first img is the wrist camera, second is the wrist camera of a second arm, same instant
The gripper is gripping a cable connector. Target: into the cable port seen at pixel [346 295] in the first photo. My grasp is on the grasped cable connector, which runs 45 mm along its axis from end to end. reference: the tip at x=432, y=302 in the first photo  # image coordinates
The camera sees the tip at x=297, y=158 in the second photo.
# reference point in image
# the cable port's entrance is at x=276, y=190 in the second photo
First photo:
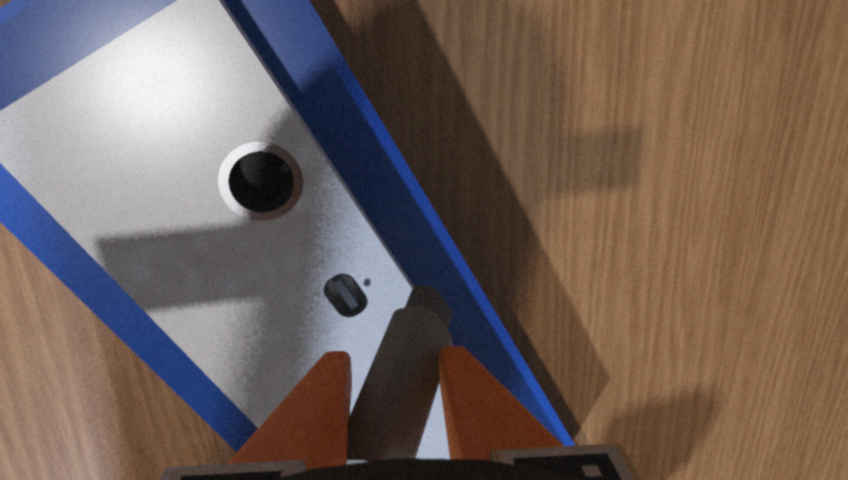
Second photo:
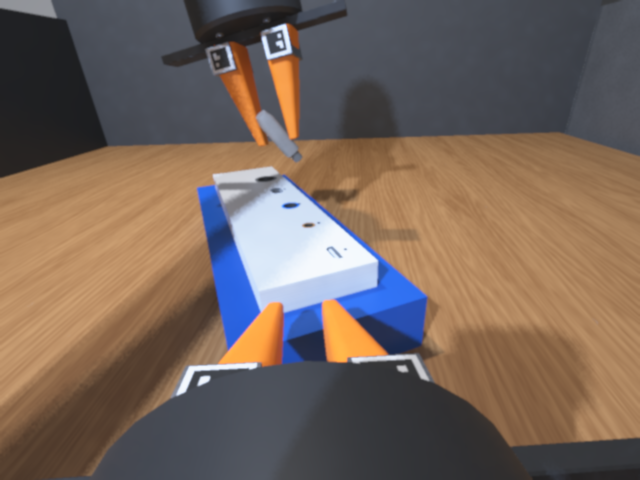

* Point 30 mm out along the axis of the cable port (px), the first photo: x=362, y=354
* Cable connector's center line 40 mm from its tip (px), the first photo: x=377, y=450
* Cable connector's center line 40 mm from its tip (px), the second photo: x=265, y=119
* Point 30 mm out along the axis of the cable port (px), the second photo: x=272, y=154
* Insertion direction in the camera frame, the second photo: [0.05, 0.89, 0.45]
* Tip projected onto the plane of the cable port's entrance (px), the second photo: x=300, y=187
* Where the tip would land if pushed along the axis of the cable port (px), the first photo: x=409, y=261
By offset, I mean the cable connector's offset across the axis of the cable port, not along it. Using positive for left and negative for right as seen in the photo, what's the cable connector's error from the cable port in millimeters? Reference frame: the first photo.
-20.1 mm
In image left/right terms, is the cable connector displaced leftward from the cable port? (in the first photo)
No
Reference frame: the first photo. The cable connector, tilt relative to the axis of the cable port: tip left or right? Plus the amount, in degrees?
Right, 34.9 degrees
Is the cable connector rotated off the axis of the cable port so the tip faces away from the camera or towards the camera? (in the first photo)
Towards
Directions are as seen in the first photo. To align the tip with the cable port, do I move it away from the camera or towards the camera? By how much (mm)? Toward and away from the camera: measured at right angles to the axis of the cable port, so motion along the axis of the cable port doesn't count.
Away, 2.4 mm
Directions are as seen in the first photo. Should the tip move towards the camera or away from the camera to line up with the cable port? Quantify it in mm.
Away, 2.4 mm
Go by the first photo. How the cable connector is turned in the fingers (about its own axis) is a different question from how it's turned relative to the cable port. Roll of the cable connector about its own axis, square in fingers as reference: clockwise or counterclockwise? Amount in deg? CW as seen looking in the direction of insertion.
Counterclockwise, 30.8 degrees
